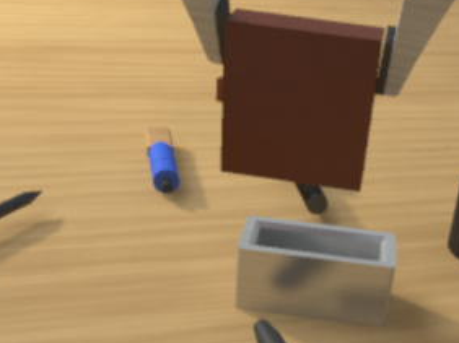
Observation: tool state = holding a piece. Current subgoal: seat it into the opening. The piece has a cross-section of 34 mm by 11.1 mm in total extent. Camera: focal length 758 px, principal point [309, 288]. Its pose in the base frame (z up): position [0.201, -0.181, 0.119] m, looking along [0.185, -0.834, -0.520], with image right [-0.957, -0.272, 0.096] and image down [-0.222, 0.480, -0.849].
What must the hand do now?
Swing the piece's back end 2.3° further from the camera, pivoting on its lower end. Turn it 2.8° anticlockwise, as seen from its back end. Move the piece 8.6 mm to the right and 16.6 mm further from the camera. Then slide it straight in.
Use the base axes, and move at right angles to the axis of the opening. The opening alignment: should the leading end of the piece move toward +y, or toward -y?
-y
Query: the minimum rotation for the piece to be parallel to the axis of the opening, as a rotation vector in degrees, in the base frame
[2, 0, 0]
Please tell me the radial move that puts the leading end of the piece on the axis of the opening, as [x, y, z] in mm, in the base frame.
[-4.5, -18.2, 0.0]
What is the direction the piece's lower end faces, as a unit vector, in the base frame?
[0.01, -0.04, -1.00]
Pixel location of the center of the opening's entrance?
[319, 240]
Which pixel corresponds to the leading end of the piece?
[293, 172]
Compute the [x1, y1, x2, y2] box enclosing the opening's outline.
[254, 222, 381, 258]
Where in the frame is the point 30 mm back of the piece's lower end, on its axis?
[304, 50]
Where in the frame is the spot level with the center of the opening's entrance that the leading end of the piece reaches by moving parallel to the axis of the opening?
[284, 266]
